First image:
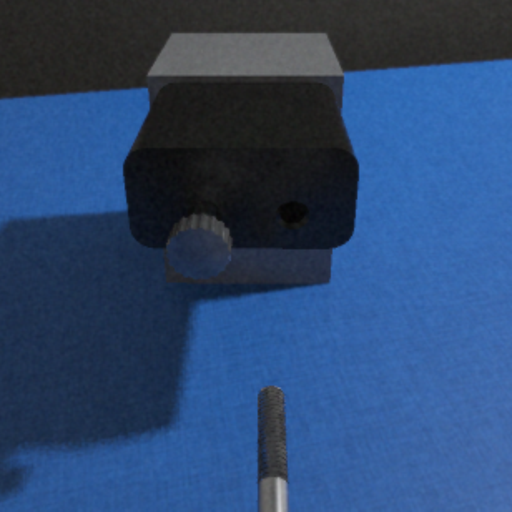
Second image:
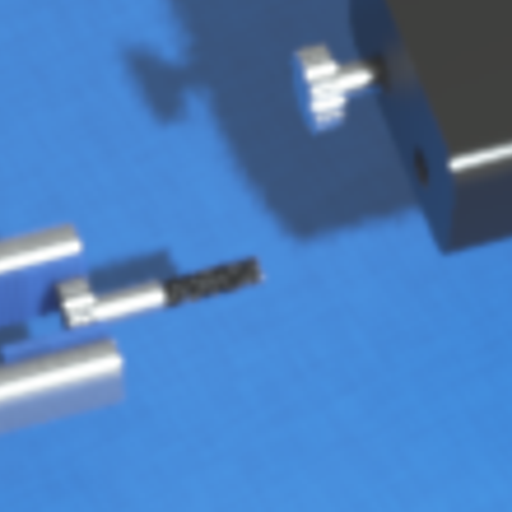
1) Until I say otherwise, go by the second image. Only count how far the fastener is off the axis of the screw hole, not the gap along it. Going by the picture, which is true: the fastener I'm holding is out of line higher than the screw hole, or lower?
lower

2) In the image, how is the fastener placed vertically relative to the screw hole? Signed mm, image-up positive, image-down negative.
-11 mm

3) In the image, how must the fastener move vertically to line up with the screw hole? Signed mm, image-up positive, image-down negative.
+11 mm

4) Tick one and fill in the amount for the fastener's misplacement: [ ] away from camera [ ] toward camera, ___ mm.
Away from camera, 26 mm

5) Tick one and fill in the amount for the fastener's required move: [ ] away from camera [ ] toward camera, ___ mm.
Toward camera, 26 mm

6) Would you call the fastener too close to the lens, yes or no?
No
